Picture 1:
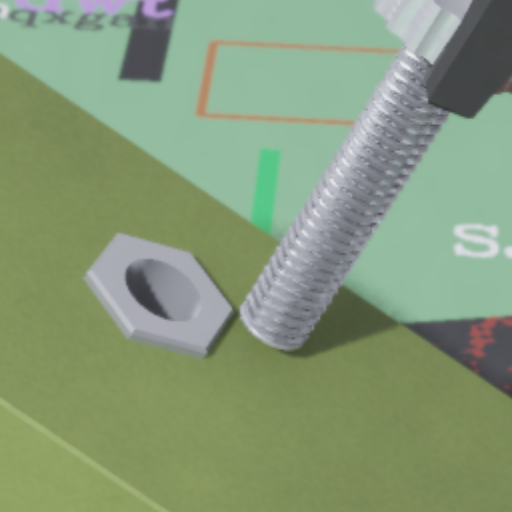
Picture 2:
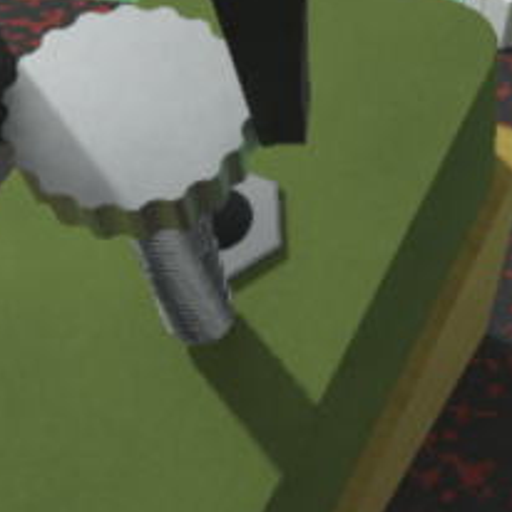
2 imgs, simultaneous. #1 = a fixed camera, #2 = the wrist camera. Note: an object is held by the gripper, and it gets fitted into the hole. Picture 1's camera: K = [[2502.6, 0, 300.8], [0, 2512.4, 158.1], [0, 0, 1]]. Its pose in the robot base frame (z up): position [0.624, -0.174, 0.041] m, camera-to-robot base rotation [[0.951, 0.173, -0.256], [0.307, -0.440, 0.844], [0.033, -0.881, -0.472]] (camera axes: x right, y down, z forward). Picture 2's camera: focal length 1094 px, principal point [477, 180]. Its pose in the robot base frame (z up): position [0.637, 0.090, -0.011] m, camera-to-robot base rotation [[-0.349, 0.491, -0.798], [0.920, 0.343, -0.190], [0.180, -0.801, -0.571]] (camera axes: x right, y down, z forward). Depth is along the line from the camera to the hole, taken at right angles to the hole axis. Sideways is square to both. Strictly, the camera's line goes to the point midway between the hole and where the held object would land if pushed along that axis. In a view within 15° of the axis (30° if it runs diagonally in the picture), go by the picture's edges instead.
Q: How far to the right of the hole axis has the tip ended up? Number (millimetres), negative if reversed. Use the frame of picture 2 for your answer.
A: -7
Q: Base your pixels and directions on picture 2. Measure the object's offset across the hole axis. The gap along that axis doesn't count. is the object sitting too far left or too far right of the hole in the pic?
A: too far left
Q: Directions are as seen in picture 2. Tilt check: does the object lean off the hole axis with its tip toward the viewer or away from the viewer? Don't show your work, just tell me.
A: away
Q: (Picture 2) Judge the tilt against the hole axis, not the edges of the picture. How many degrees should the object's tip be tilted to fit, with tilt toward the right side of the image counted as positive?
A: 5°
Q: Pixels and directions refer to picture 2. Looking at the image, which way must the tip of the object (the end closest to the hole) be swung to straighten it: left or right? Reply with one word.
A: right
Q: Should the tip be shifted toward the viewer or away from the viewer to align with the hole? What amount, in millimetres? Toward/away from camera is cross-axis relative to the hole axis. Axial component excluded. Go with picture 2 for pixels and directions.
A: 11 mm away
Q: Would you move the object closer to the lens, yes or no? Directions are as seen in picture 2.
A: No
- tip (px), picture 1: [271, 326]
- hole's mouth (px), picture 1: [163, 289]
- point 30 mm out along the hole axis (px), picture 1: [295, 84]
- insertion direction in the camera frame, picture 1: [-0.47, 0.70, 0.54]
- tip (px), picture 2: [200, 314]
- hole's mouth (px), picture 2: [216, 219]
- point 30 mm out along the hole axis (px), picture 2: [151, 78]
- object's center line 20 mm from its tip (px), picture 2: [175, 239]
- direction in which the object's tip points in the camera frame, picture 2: [-0.10, 0.48, 0.87]
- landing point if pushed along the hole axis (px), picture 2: [200, 315]
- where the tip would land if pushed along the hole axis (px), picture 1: [268, 330]
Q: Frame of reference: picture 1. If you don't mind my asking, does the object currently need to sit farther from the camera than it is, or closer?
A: closer
